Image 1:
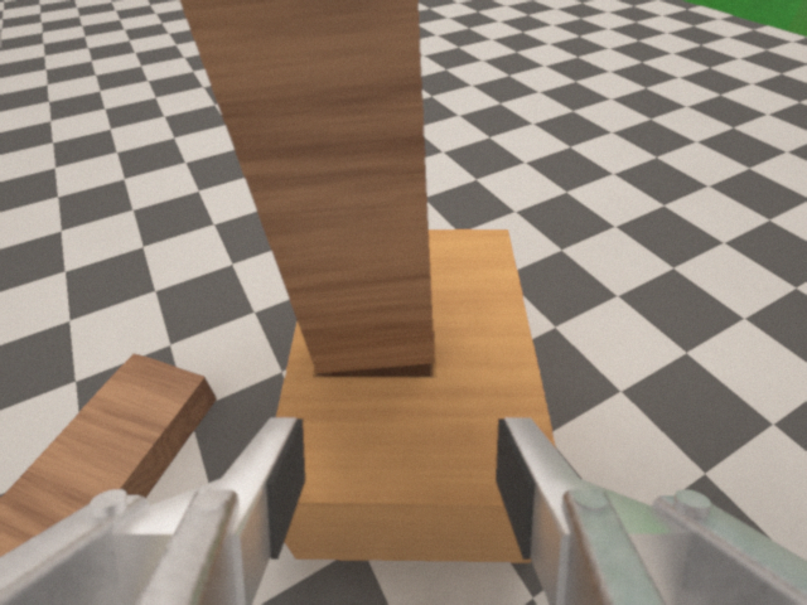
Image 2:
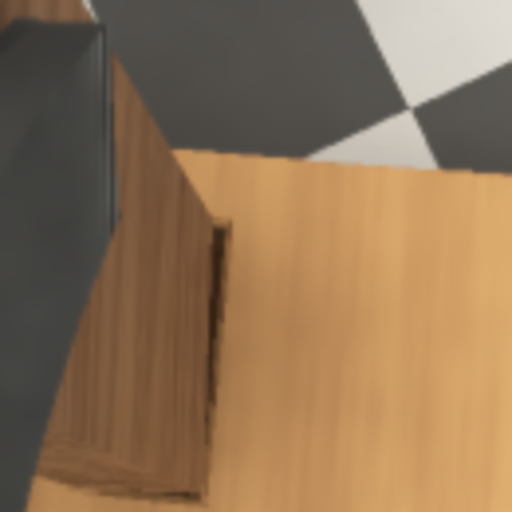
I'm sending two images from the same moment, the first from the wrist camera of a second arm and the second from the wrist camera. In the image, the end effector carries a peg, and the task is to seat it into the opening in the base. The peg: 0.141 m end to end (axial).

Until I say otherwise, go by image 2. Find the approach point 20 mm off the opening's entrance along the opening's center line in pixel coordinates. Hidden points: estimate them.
(120, 342)
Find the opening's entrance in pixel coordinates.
(148, 355)
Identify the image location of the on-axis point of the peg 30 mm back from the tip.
(102, 318)
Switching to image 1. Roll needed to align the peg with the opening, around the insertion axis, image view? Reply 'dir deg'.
cw 4
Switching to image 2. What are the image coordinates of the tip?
(145, 353)
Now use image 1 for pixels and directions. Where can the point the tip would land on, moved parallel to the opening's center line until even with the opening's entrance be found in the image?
(375, 353)
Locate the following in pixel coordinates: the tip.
(375, 348)
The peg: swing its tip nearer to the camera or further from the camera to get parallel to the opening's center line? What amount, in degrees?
Further, 1°
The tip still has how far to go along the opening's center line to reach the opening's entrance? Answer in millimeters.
2.5 mm
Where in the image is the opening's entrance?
(376, 352)
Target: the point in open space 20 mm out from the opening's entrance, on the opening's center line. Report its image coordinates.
(372, 312)
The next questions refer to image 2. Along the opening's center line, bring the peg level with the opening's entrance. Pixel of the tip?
(148, 355)
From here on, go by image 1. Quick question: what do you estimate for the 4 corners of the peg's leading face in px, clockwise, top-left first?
(323, 335), (427, 326), (431, 362), (320, 372)
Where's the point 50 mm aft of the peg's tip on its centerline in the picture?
(351, 224)
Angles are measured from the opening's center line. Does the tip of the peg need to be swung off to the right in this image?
No.
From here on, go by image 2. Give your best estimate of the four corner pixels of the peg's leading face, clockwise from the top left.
(96, 224), (205, 227), (197, 486), (84, 481)
